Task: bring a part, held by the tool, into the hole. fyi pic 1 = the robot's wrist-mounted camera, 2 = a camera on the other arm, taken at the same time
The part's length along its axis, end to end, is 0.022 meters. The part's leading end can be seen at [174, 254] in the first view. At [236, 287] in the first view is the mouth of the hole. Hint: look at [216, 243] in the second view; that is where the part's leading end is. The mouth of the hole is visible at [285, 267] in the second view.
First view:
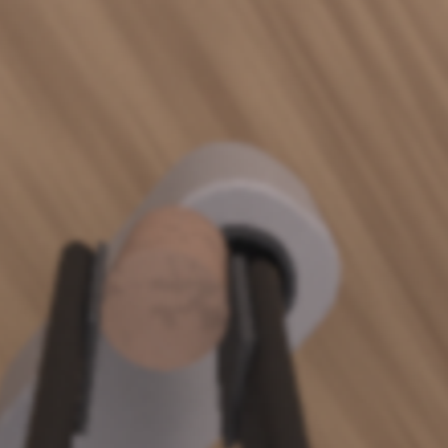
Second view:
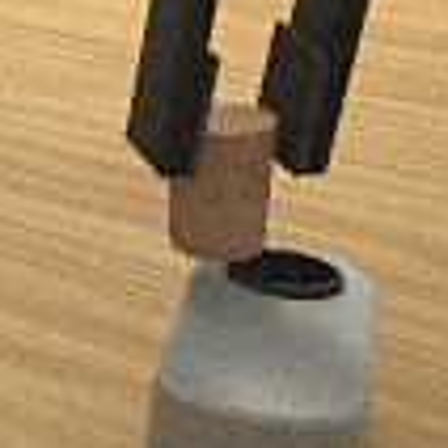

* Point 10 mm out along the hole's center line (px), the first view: [242, 312]
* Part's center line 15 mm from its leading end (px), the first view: [167, 290]
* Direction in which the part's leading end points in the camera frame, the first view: [0.08, -0.22, 0.97]
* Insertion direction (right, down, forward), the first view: [-0.02, -0.23, 0.97]
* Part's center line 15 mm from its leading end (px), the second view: [221, 159]
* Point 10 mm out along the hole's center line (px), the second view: [295, 211]
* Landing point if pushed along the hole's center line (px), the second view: [214, 258]
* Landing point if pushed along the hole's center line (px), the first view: [174, 248]
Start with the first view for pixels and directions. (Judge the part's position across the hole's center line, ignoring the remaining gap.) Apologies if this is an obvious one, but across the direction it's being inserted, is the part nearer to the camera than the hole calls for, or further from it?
nearer
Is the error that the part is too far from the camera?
No
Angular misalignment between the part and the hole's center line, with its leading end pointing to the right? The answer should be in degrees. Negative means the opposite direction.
6
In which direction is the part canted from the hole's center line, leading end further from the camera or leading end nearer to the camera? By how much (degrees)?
1° further
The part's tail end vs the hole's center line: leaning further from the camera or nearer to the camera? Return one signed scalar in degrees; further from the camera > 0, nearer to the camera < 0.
-1
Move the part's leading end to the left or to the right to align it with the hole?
Right
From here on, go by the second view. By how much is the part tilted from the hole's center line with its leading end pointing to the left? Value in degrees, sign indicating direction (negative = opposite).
-5
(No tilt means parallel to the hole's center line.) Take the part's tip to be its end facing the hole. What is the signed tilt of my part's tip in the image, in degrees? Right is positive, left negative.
5°
